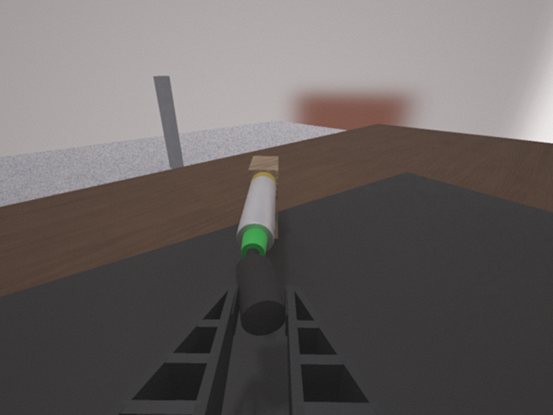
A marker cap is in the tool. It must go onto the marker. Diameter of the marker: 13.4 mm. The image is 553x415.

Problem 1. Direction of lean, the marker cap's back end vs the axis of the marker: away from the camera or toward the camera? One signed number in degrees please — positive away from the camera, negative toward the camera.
-4
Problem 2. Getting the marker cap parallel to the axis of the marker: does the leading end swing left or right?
right
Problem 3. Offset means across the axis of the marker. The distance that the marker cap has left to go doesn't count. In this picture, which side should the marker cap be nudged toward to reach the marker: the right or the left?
It should be nudged toward the left.
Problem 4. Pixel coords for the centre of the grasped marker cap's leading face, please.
x=253, y=269
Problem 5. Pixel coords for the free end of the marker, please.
x=251, y=264
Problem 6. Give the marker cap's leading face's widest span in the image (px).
37 px
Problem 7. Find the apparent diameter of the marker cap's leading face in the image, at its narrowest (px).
29 px
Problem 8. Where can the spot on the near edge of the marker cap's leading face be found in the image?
x=255, y=253
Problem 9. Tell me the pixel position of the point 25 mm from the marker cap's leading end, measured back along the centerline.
x=262, y=310
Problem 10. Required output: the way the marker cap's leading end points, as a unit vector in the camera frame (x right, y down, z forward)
[-0.21, -0.40, 0.89]
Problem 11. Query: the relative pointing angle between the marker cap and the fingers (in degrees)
13°
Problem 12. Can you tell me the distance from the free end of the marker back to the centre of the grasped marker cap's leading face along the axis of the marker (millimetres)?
3 mm
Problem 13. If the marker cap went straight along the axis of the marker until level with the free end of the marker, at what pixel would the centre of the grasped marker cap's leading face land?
x=254, y=264
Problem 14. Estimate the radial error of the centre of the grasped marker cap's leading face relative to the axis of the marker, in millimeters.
2 mm
